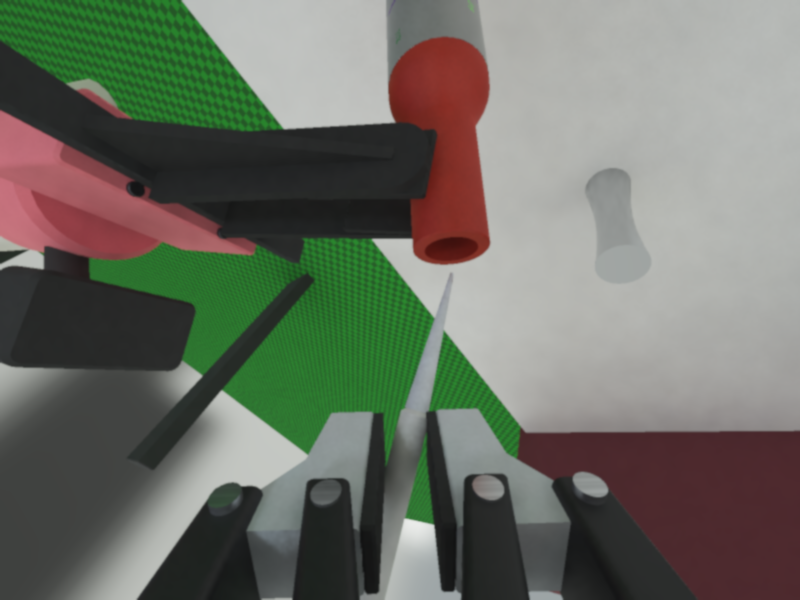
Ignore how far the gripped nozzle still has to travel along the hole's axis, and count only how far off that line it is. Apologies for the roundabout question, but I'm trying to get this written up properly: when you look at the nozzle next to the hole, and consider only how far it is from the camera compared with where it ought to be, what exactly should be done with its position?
Move it closer to the camera

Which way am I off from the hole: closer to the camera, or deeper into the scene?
Deeper into the scene.

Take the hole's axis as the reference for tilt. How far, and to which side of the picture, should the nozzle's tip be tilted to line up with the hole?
18° to the left

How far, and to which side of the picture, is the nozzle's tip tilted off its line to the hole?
18° to the right

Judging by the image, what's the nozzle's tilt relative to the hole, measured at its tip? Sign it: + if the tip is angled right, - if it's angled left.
18°
